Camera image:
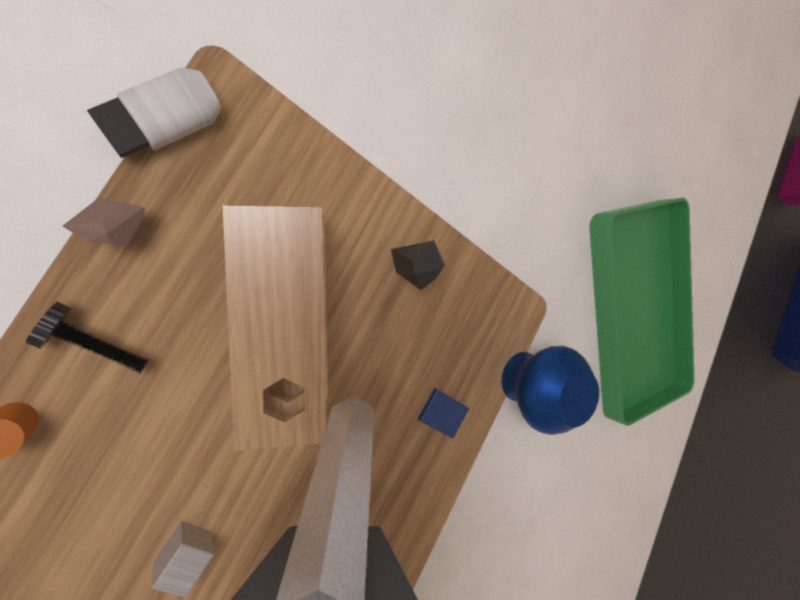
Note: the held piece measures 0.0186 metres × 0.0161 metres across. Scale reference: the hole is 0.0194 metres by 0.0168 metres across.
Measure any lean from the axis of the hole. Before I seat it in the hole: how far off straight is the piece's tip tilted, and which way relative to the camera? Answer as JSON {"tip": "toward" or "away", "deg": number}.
{"tip": "toward", "deg": 2}
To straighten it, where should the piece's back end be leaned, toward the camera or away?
It should be leaned toward the camera.
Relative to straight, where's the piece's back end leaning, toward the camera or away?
It's leaning away from the camera.
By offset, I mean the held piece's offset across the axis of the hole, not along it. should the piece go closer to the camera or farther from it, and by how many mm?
closer to the camera, 3.1 mm
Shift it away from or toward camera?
Toward
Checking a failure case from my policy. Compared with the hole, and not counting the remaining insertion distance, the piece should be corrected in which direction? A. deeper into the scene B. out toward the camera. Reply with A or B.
B
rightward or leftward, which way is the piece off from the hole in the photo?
rightward
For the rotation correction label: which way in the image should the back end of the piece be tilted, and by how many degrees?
Right, 9°
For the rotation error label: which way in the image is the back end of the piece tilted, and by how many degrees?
Left, 9°
